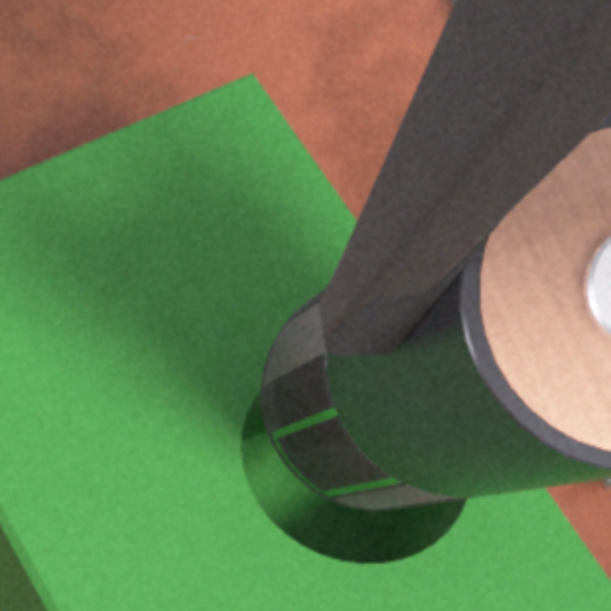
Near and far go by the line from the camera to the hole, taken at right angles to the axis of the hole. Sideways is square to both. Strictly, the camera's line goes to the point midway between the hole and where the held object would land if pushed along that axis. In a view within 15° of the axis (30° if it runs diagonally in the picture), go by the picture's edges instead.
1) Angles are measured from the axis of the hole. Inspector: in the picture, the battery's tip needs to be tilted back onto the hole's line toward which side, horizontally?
Right

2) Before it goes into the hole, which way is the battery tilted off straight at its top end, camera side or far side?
Camera side

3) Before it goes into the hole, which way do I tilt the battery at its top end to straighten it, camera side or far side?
Far side

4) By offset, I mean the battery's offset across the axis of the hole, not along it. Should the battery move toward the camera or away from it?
toward

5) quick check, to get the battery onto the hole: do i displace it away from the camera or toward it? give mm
toward the camera, 5.2 mm

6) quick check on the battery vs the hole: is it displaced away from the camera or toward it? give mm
away from the camera, 5.2 mm
